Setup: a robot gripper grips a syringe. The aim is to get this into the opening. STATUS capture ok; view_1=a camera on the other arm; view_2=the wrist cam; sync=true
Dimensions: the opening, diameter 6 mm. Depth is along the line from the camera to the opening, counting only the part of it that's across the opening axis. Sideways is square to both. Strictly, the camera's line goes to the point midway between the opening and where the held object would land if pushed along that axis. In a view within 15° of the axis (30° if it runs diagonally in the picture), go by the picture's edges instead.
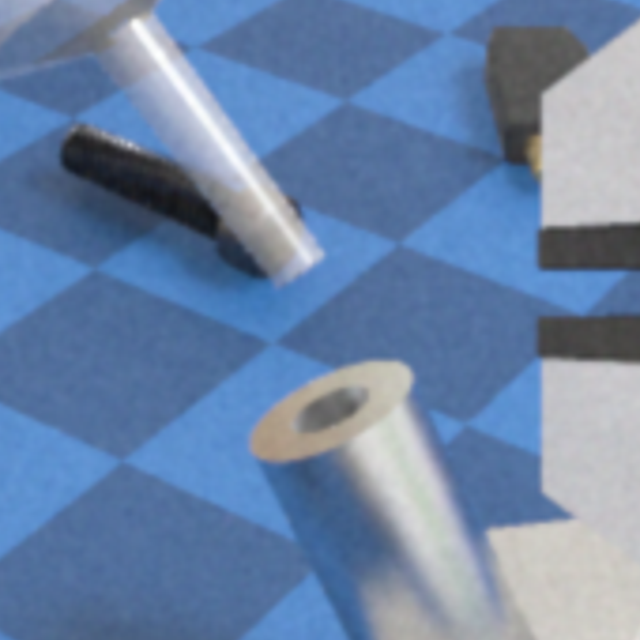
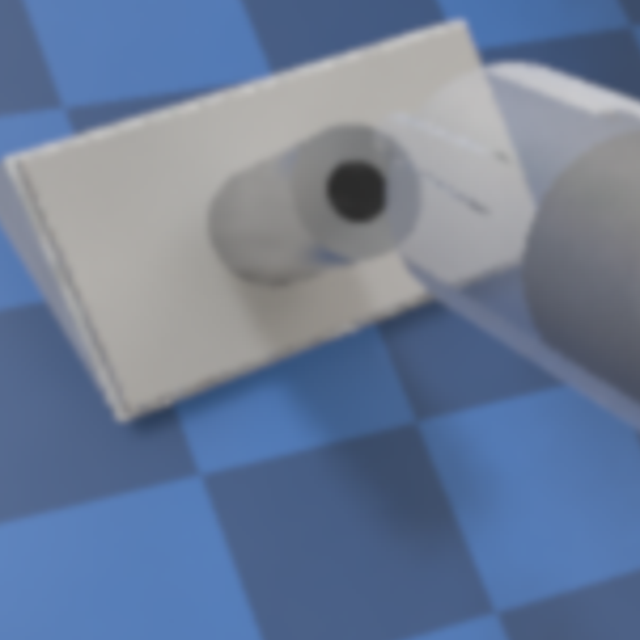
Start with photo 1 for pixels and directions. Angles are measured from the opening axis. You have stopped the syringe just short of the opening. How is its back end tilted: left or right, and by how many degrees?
Left, 11.0°

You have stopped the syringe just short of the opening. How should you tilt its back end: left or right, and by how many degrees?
Right, 11.0°

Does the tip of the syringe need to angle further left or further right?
Further left

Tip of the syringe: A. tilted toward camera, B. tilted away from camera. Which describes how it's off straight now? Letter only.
A

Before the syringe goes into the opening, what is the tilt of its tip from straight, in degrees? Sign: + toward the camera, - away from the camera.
+17.8°

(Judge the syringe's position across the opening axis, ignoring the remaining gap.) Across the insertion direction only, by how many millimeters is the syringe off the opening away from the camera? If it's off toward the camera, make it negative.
-2.4 mm

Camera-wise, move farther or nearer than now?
Farther

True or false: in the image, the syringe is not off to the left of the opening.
True

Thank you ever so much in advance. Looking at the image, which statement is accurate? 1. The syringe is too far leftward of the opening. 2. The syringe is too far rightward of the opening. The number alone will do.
2
